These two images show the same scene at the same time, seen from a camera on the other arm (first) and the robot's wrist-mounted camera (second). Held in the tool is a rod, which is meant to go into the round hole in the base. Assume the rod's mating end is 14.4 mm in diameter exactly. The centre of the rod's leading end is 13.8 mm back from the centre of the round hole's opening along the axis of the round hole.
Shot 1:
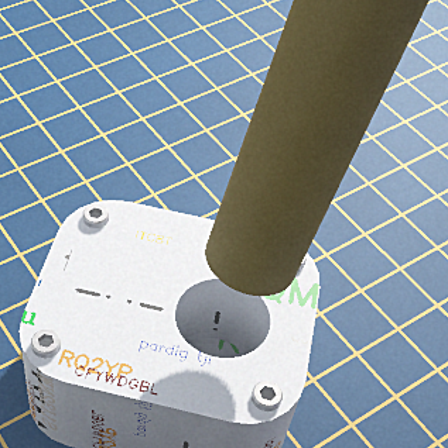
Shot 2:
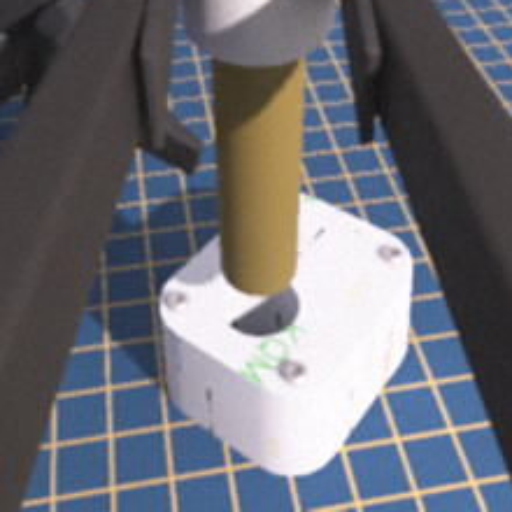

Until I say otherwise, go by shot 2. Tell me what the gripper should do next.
Tilt the rod's rear end 10° away from the camera, pivoting on its bottom. Move the rod 3 mm away from the camera. Then slide it straight in.
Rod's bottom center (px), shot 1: (250, 260)
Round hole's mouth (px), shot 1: (222, 317)
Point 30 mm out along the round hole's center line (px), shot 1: (246, 194)
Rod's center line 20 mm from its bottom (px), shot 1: (291, 163)
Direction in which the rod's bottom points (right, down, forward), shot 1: [-0.20, 0.68, 0.71]
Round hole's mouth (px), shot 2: (260, 304)
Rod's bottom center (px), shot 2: (259, 262)
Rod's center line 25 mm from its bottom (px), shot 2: (258, 172)
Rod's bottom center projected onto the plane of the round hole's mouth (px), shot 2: (260, 316)
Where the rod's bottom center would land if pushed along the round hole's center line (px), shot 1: (239, 311)
